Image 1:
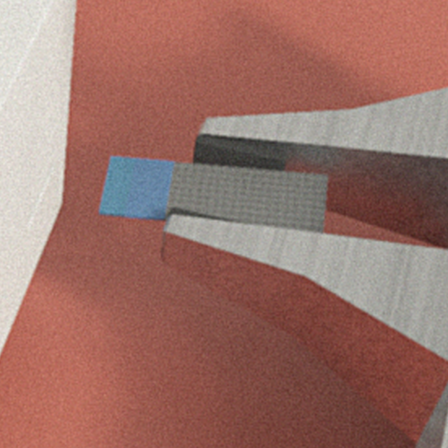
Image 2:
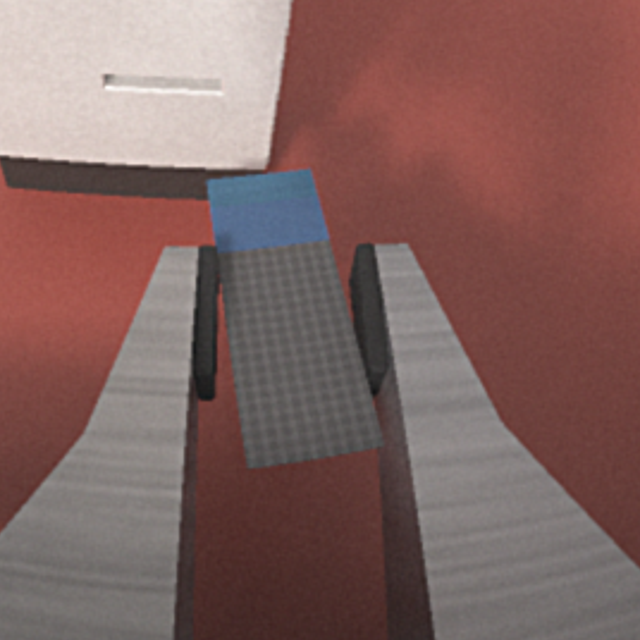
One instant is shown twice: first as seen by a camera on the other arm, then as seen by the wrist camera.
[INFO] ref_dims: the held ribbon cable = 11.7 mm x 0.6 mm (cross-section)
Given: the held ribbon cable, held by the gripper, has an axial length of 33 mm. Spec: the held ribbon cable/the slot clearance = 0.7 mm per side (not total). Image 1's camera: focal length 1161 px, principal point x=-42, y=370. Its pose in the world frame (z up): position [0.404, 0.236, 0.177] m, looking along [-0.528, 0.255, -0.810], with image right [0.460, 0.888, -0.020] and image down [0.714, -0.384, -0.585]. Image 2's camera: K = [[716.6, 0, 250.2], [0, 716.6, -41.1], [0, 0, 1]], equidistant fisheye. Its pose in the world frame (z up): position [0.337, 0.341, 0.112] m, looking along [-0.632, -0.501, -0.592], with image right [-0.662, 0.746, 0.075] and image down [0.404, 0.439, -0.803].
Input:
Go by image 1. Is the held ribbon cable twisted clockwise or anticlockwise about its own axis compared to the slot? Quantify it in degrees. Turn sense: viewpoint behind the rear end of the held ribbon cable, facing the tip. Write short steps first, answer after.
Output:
Across its tip, its midline runs from x=98, y=213 to x=110, y=157
Matched to the slot, that would run from x=98, y=211 to x=110, y=159
So it's rolled about 4° anticlockwise
Final answer: Anticlockwise, 4 deg
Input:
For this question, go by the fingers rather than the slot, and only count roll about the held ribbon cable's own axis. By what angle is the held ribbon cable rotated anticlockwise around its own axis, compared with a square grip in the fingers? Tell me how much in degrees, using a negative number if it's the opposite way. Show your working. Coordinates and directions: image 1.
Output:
Across its tip, its midline runs from x=98, y=213 to x=110, y=157
Square in the fingers, that would run from x=98, y=213 to x=110, y=157
So it's rolled about 0°
Final answer: 0
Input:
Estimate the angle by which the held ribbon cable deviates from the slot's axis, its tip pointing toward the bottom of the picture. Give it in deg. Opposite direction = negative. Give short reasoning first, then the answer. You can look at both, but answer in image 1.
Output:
Tip at x=104, y=185
30 mm back along its center line: x=302, y=203
If it were straight, that would be at x=297, y=229
The difference has a component of 27.5 px toward the top of the picture
At about 6.78 px/mm, that's 27.5 / 6.78 = 4.1 mm
Its rear end leans asin(4.1 / 30) = 8° that way, so its tip points toward the bottom of the picture
Final answer: 8
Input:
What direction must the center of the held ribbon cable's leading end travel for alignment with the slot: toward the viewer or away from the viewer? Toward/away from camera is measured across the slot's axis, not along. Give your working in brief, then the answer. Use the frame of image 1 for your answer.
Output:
Image 1: tip at x=104, y=185, slot at x=41, y=191
Image 2: tip at x=258, y=176, slot at x=163, y=84
Let g be the gap along the axis, d the offset away from image 1's camera, and s the offset downward in image 1
s ≈ -3.1 mm
In image 1 it looks 9.3 mm out along the axis: 0.98 g + 0.18 d = 9.3
In image 2 it looks 11.5 mm across the axis (right is positive): 0.74 d - 0.67 s = 11.5
Solving: g = 7.2 mm, d = 12.7 mm
Final answer: Toward
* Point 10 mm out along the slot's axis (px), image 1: x=107, y=207
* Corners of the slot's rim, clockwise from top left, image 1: x=54, y=157, x=54, y=166, x=28, y=227, x=28, y=218
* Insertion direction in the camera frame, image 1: [-0.94, -0.26, 0.21]
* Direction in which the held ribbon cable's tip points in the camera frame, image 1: [-0.97, -0.13, 0.22]
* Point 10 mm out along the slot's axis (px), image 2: x=157, y=155
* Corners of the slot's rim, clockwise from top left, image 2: x=104, y=75, x=222, y=81, x=221, y=93, x=105, y=88
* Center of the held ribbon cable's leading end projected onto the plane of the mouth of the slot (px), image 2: x=256, y=127
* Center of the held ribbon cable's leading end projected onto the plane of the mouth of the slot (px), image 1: x=60, y=174
